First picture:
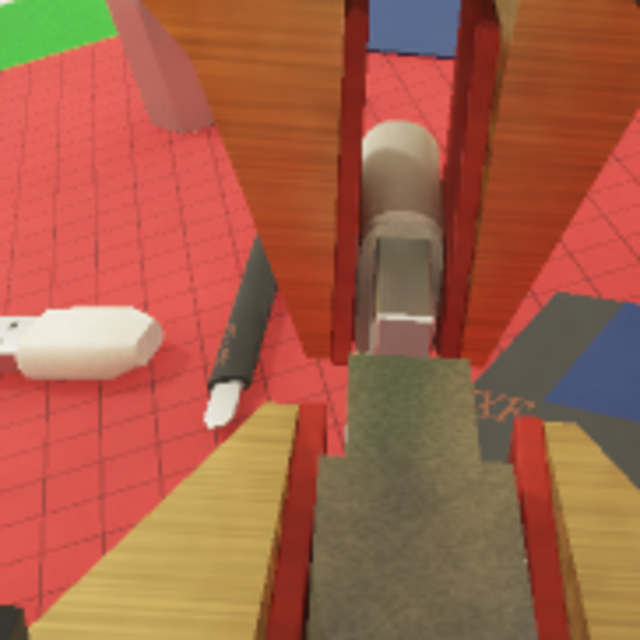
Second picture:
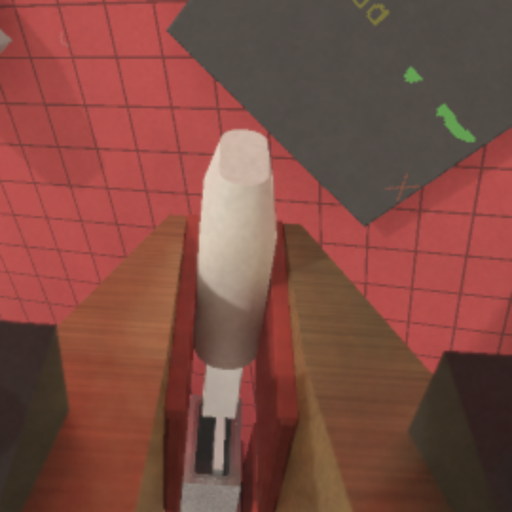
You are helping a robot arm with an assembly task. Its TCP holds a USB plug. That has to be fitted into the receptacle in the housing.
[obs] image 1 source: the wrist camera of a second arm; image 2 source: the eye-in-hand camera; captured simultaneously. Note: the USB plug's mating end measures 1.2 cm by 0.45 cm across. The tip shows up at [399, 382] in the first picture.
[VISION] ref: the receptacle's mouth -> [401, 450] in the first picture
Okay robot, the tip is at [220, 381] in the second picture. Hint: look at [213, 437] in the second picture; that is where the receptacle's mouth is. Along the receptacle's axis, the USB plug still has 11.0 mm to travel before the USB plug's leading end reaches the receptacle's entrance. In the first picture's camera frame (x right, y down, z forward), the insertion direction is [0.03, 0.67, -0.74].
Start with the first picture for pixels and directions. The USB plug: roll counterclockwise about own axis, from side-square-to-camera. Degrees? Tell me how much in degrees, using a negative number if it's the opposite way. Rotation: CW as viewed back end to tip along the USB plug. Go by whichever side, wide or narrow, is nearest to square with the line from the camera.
6

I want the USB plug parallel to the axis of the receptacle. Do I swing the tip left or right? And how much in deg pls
0 deg

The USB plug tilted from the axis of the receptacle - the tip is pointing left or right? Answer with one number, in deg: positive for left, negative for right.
0

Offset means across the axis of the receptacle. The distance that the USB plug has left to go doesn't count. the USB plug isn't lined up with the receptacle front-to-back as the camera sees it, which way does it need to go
forward, toward the camera

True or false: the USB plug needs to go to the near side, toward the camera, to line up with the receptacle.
True

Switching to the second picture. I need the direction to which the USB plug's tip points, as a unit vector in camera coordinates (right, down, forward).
[-0.07, 0.70, 0.71]

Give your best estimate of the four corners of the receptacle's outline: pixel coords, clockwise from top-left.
[199, 402], [231, 405], [229, 476], [193, 473]

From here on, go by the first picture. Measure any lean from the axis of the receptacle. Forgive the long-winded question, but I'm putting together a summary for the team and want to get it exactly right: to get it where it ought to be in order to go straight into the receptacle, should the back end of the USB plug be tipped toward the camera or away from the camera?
Away

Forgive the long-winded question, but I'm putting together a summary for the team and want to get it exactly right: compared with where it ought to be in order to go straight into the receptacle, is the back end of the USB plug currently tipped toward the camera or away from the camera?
Toward

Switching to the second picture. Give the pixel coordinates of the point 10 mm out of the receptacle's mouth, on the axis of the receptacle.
[218, 394]

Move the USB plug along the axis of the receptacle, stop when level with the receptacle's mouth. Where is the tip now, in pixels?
[215, 429]

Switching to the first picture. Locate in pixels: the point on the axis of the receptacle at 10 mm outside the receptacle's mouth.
[399, 373]

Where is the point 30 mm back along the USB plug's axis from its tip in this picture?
[395, 198]

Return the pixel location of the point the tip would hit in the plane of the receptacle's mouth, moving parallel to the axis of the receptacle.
[402, 467]

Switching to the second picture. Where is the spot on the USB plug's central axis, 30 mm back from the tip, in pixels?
[239, 202]
